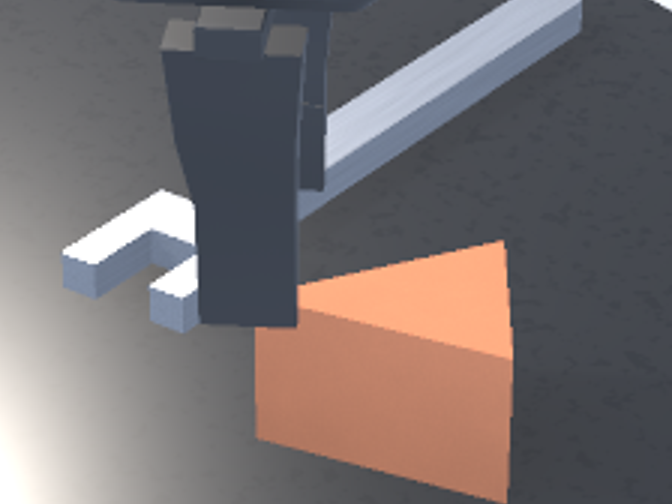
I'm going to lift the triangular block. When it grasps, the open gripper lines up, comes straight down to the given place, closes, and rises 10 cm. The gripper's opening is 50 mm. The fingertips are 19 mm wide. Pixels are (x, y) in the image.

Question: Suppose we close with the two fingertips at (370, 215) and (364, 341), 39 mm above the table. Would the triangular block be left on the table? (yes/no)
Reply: yes
